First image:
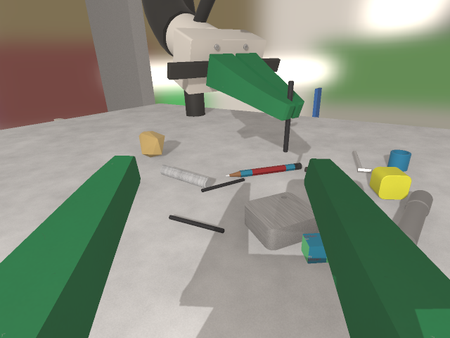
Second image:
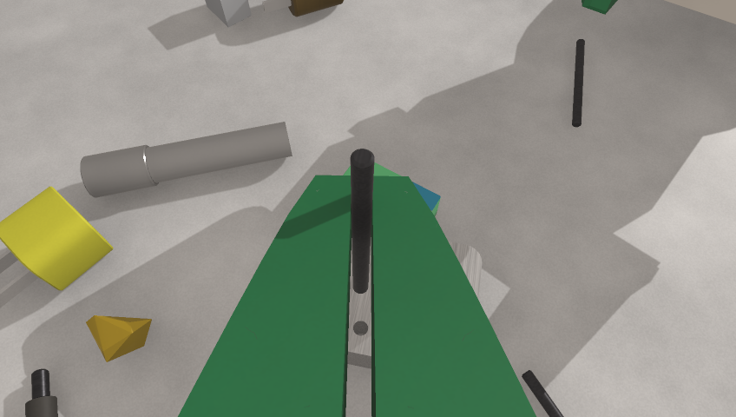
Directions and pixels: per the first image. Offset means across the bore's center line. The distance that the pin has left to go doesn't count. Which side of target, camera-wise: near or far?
Far.
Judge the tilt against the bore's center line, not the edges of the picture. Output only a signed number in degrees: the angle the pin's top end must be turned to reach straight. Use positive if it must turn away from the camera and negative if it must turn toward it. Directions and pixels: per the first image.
2.0
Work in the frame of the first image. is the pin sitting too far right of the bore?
no
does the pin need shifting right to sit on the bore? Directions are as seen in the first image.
yes
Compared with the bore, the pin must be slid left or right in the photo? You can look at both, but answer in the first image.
Right
